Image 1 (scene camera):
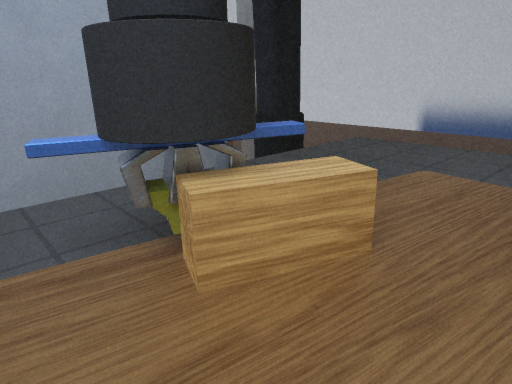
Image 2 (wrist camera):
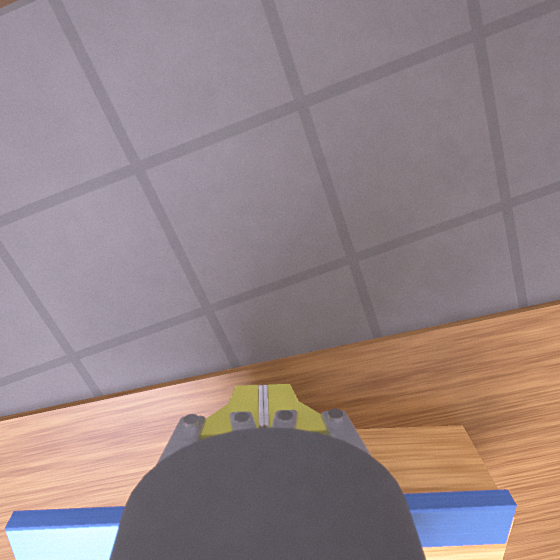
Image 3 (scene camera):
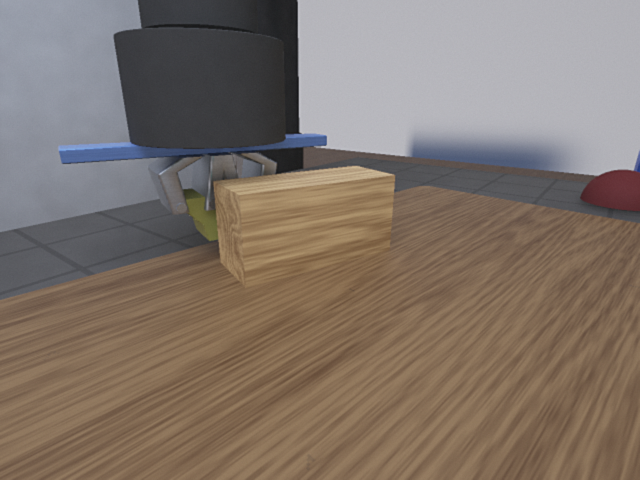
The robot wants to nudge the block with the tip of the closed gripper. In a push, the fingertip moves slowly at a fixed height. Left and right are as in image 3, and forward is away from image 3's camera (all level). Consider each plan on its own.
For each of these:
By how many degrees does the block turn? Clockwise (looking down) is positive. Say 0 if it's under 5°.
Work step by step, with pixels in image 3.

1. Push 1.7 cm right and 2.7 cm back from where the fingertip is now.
Center of mass: (308, 218)
Path: (219, 231) to (242, 250)
Looking along the push, its line passes 3.5 cm right of the center of mass.
Pushing on the right turns it counterclockwise.
Answer: -31

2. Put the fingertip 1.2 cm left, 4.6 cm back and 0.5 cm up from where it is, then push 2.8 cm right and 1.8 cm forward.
Center of mass: (308, 218)
Path: (163, 256) to (238, 241)
Looking along the push, its line passes 0.2 cm left of the center of mass.
That leaves almost no lever to turn it.
Answer: 0

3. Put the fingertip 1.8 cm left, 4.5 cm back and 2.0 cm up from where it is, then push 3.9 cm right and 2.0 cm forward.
Center of mass: (308, 218)
Path: (144, 221) to (248, 208)
The line of the push goes through the center of mass.
That leaves almost no lever to turn it.
Answer: 0

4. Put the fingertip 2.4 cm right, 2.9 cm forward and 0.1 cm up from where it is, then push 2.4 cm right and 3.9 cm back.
Center of mass: (308, 218)
Path: (270, 214) to (307, 235)
The line of the push goes through the center of mass.
That leaves almost no lever to turn it.
Answer: 0
